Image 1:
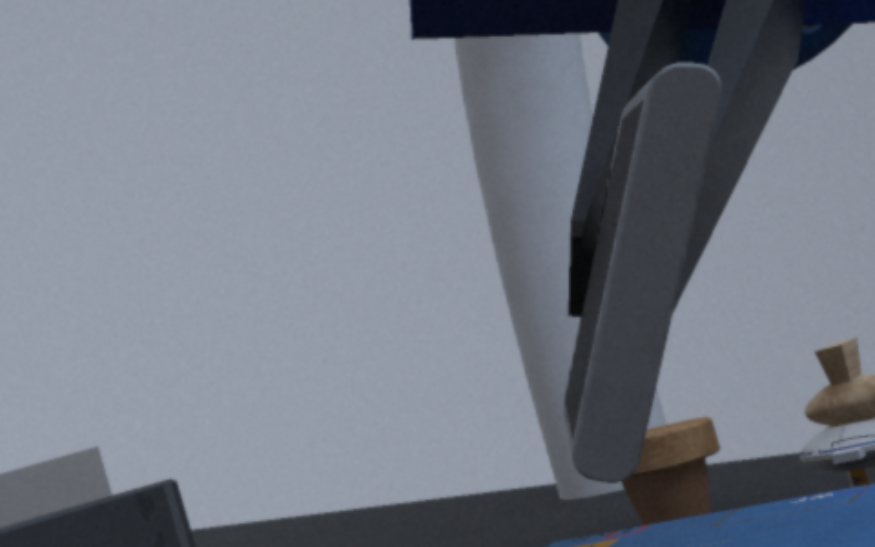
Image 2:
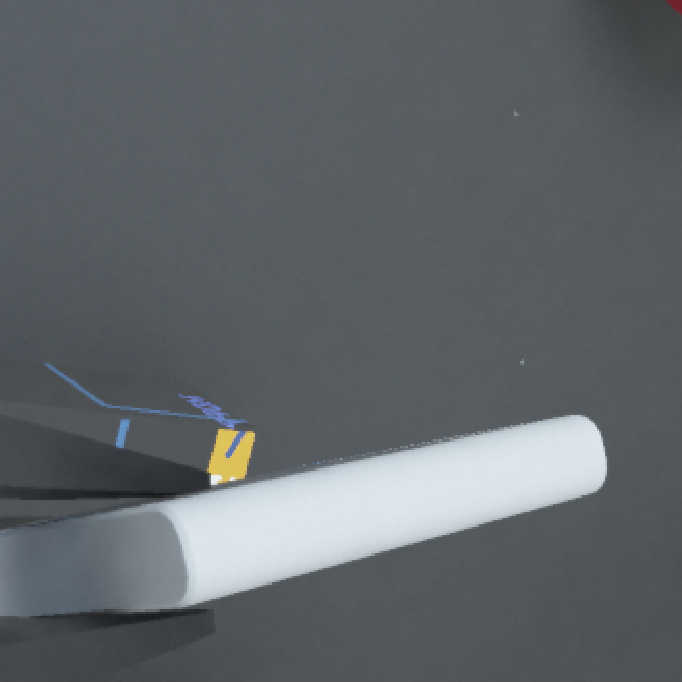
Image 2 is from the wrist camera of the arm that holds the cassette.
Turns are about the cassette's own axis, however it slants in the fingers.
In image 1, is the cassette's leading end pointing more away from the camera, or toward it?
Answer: toward
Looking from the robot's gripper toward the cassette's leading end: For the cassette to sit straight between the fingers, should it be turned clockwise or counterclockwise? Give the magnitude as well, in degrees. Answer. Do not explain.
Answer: clockwise, 4°
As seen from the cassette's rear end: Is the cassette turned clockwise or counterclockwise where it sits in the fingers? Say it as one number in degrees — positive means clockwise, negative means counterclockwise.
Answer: -4
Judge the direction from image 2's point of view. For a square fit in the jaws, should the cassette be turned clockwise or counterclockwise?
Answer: clockwise
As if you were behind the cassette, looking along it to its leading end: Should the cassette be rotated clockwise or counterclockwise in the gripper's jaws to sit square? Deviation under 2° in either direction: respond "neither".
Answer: clockwise
